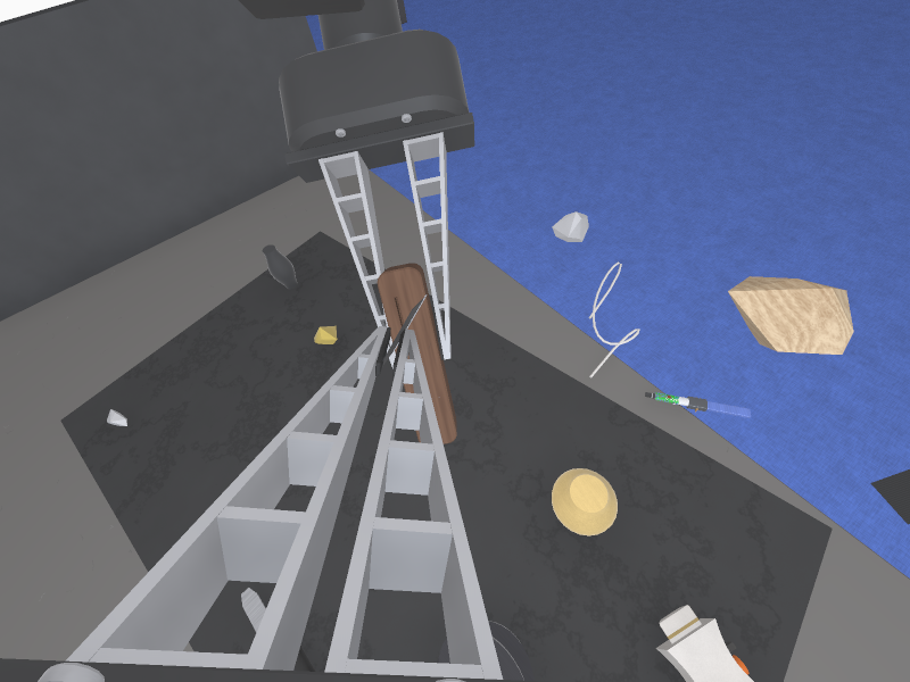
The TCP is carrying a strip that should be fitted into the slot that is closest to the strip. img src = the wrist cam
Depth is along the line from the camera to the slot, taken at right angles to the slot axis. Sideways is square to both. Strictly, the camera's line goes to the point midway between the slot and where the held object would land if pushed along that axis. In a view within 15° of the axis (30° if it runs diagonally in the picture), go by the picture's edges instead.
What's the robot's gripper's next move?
Swing the strip's back end 4° to the right and 6° away from the viewer, pivoting on its tip. Roll it 42° anticlockwise, as seen from its back end. Move the strip 3 mm to the left and 7 mm away from the viewer. Then push it straight in.
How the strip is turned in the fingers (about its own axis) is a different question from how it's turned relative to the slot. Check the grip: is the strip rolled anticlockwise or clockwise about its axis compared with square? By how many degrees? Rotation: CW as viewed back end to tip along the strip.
Clockwise, 24°
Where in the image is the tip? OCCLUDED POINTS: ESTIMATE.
(411, 321)
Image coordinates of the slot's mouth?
(402, 326)
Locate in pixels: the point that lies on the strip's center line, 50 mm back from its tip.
(393, 343)
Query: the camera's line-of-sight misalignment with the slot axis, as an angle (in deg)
18°
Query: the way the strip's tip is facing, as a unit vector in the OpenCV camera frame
[0.01, -0.20, 0.98]
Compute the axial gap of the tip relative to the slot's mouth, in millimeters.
8 mm
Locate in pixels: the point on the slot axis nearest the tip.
(400, 331)
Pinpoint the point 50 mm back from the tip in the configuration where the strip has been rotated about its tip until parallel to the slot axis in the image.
(396, 360)
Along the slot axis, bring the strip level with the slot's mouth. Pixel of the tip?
(412, 317)
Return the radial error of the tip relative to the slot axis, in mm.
7 mm
